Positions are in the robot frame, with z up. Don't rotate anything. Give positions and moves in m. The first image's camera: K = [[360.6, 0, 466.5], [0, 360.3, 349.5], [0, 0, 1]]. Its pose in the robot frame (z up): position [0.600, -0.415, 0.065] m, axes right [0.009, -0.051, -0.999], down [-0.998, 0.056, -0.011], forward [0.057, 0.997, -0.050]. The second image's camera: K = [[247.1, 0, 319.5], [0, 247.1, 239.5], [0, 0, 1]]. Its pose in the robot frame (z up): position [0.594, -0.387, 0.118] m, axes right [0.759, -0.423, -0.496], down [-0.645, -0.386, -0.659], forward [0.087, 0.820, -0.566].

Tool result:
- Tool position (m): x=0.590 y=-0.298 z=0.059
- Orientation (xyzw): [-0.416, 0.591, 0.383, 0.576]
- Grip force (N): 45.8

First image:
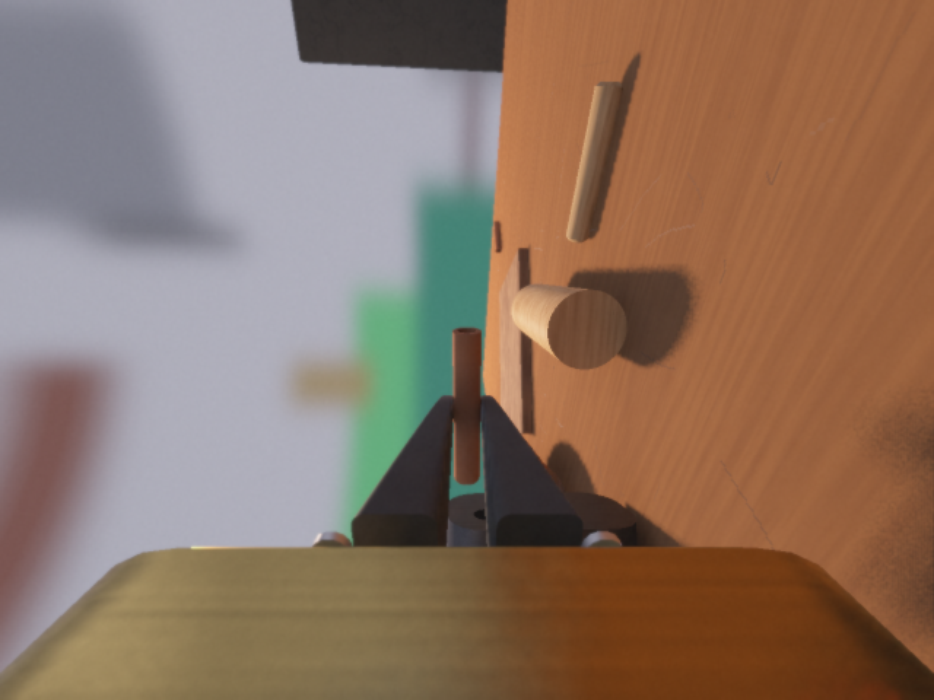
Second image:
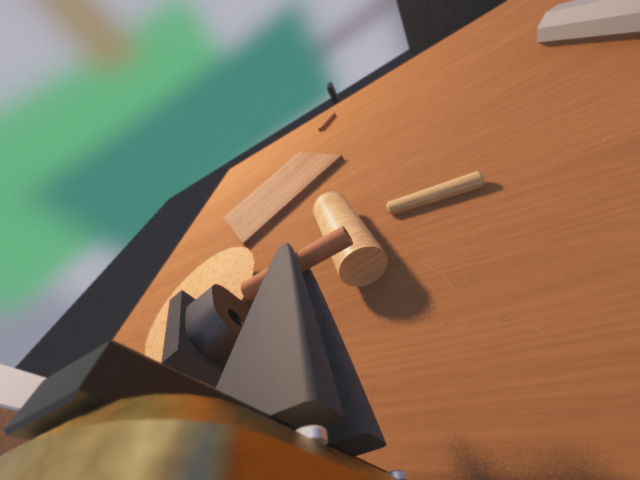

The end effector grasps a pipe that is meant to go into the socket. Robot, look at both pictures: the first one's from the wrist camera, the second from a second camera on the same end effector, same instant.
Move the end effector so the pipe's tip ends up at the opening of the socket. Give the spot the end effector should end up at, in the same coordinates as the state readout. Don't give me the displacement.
x=0.577 y=-0.297 z=0.052
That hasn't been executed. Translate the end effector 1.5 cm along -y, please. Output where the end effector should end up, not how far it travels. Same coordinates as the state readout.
x=0.590 y=-0.313 z=0.059
